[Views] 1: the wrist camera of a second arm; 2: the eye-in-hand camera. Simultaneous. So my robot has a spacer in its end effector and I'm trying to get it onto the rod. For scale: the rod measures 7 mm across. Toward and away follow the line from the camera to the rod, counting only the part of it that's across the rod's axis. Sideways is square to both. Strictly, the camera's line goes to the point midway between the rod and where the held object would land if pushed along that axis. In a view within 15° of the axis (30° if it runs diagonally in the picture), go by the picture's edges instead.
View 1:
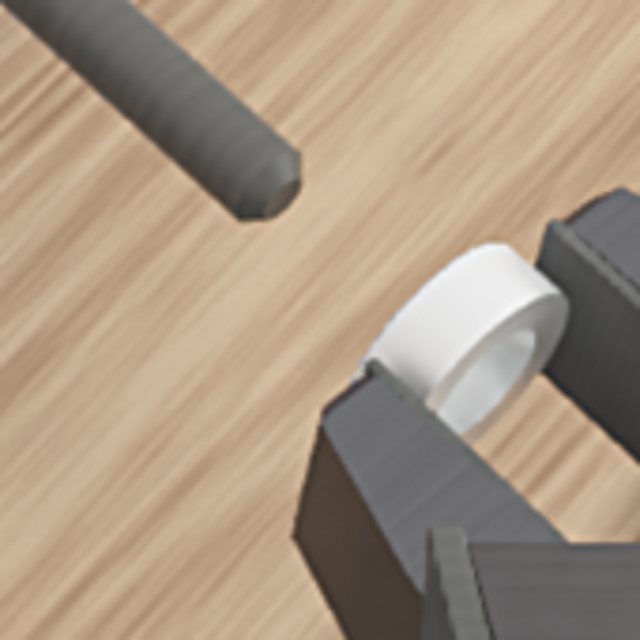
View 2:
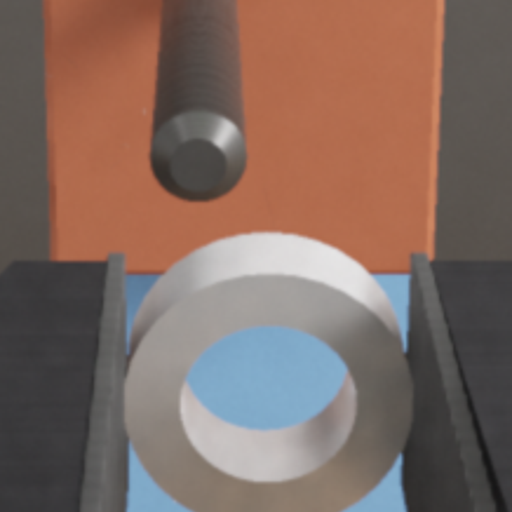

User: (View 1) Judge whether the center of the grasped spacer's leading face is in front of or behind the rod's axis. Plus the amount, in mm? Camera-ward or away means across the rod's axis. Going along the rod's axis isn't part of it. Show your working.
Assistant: View 1: leading end at [426, 335], rod at [283, 199]
View 2: leading end at [265, 357], rod at [198, 165]
Let g be the gap along the axis, d the offset away from view 1's camera, and s the offset downward in view 1
s ≈ 0.4 mm
In view 1 it looks 14.5 mm out along the axis: 0.93 g + 0.36 d = 14.5
In view 2 it looks 12.3 mm out along the axis: 0.39 g + 0.8 d + 0.46 s = 12.3
Solving: g = 12.0 mm, d = 9.3 mm
So: 9.3 mm behind
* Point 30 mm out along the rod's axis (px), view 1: [584, 470]
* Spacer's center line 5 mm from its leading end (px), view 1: [475, 378]
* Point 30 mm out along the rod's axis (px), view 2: [196, 386]
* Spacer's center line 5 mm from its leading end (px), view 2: [268, 397]
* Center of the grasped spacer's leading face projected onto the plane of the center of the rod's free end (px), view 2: [259, 273]
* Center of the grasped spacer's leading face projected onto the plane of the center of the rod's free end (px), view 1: [313, 233]
